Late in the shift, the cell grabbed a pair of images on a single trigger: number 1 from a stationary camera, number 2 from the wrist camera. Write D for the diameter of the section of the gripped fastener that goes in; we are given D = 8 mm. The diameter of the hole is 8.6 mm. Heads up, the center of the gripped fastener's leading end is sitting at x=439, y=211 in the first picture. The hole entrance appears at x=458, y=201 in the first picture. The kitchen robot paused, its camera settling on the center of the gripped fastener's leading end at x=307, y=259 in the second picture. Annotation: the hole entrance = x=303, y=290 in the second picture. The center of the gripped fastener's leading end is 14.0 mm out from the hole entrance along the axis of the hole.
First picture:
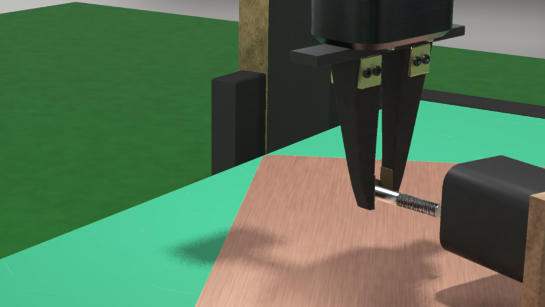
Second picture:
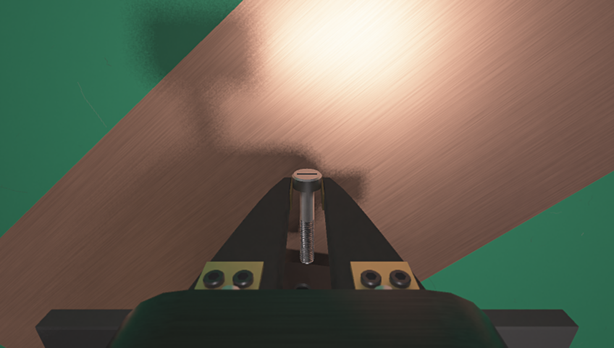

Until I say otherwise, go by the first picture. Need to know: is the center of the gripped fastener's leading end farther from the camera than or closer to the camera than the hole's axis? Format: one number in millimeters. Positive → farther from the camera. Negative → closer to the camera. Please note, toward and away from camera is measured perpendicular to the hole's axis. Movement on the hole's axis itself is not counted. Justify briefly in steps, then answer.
The first picture: tip at x=439, y=211, hole at x=458, y=201
The second picture: tip at x=307, y=259, hole at x=303, y=290
Let g be the gap along the axis, d the offset away from the first picture's camera, and s the offset downward in the first picture
s ≈ 8.7 mm
In the first picture it looks 7.8 mm out along the axis: 0.74 g - 0.67 d + 0.01 s = 7.8
In the second picture it looks 16.6 mm out along the axis: 0.73 g + 0.39 d + 0.56 s = 16.6
Solving: g = 14.0 mm, d = 3.9 mm
Answer: +3.9
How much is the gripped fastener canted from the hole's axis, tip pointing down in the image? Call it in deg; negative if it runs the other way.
-4
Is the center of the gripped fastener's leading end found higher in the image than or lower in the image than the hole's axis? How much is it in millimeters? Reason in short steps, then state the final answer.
Tip at x=439, y=211, hole at x=458, y=201
Gap along the axis ≈ 14.0 mm
Pushed straight in, it lands at x=457, y=218
Its miss has a component of 16.0 px down in the image
Scale that way ≈ 1.84 px/mm
Offset = 16.0 / 1.84 = 8.7 mm
Answer: lower, 8.7 mm
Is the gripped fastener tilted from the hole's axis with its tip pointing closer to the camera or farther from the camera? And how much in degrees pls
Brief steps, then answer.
Tip at x=439, y=211
30 mm back along its center line: x=397, y=198
If it were straight, that would be at x=403, y=197
The difference has a component of 5.9 px closer to the camera
At about 1.24 px/mm, that's 5.9 / 1.24 = 4.8 mm
Its back end leans asin(4.8 / 30) = 9° that way, so its tip points farther from the camera
Answer: farther, 9°
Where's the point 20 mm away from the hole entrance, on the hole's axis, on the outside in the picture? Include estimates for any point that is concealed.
x=433, y=192
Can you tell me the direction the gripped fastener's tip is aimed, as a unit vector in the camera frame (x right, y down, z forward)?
[0.71, 0.21, -0.68]
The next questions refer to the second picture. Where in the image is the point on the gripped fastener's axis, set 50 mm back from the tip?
x=307, y=181
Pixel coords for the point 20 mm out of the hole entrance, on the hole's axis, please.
x=309, y=262
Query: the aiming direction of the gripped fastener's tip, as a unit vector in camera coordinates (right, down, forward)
[0.00, 0.92, 0.40]
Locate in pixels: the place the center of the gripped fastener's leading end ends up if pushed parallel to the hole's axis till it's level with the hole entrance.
x=302, y=278
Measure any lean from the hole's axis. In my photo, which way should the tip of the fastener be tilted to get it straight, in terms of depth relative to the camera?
Toward the camera
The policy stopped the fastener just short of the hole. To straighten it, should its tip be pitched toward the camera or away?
Its tip should be pitched toward the camera.
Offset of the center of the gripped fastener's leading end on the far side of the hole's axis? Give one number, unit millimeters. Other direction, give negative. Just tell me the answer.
+9.3
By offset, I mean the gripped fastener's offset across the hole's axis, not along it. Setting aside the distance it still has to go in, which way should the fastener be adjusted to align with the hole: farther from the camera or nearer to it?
Nearer
